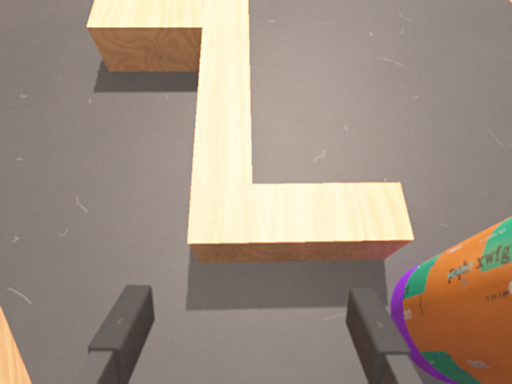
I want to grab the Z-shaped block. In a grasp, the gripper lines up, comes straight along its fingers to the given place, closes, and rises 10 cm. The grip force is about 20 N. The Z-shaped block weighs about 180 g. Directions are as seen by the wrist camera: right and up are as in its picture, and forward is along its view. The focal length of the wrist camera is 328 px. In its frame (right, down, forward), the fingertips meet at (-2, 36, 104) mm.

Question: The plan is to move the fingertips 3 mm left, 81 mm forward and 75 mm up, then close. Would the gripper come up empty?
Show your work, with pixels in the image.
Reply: Open fingertips: (193, 120) and (302, 122)
Their height above the table: 22 mm
Way in: clear.
The fingers overlap it by 23 mm from their tips.
Width at the pads: 28 mm
Once gripped, the pads press on it head-on.
Weight: about 180 g
Center of mass: (226, 116)
The pads can hold that.
Answer: No.

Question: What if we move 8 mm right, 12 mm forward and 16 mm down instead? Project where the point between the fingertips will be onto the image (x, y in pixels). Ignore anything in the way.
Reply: (274, 337)

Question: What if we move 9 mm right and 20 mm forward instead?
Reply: (275, 286)

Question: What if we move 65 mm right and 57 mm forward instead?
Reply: (385, 264)

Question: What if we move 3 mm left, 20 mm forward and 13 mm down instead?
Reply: (244, 319)

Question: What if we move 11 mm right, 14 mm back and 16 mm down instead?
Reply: (290, 379)

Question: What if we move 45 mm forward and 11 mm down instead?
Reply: (252, 295)
